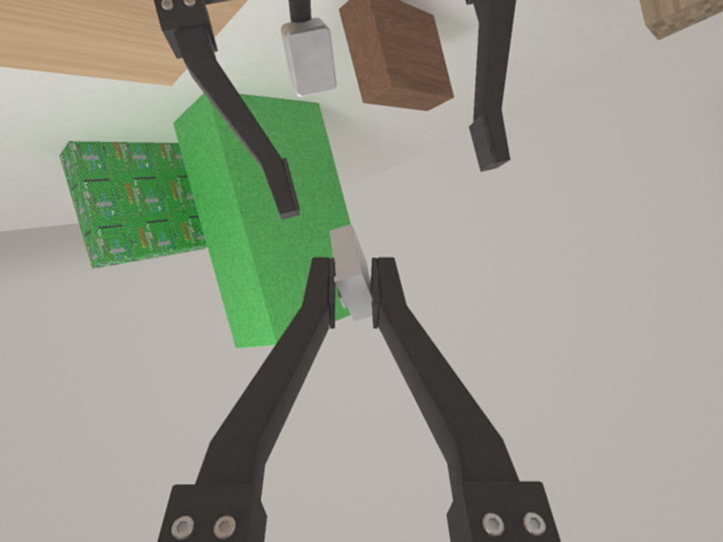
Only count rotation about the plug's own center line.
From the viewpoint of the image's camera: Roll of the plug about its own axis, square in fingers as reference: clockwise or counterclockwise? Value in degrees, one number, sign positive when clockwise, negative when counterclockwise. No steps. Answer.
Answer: -17
